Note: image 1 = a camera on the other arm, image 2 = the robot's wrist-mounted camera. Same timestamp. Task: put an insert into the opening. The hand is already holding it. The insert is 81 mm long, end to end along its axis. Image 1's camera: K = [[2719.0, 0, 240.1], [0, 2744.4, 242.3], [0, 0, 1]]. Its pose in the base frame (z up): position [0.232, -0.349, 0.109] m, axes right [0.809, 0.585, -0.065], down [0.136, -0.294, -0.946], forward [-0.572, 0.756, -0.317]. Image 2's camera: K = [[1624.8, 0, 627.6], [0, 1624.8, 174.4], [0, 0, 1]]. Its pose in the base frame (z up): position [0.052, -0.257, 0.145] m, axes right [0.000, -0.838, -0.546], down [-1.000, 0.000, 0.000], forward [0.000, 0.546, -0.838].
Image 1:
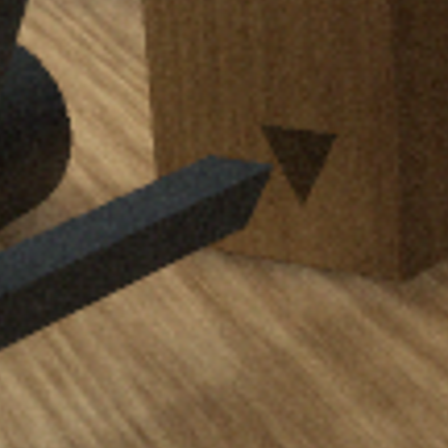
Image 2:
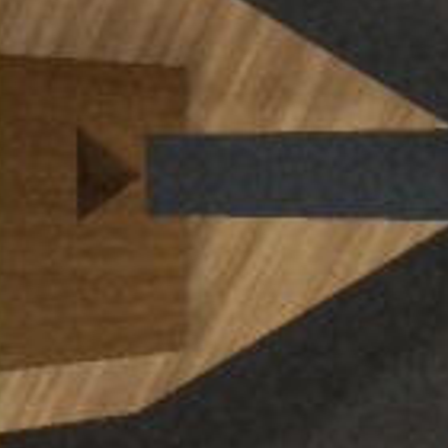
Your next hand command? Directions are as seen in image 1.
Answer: It's lined up and straight, so guide it straight in.
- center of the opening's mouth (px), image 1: [299, 155]
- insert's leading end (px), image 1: [243, 182]
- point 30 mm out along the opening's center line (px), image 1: [144, 229]
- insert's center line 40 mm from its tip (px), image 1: [20, 289]
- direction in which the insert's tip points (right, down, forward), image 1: [0.58, -0.29, 0.76]
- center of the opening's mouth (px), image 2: [100, 174]
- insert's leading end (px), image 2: [164, 174]
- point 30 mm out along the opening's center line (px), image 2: [280, 174]
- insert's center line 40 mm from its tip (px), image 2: [429, 174]
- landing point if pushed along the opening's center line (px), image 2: [100, 174]
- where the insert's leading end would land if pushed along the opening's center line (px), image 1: [299, 155]
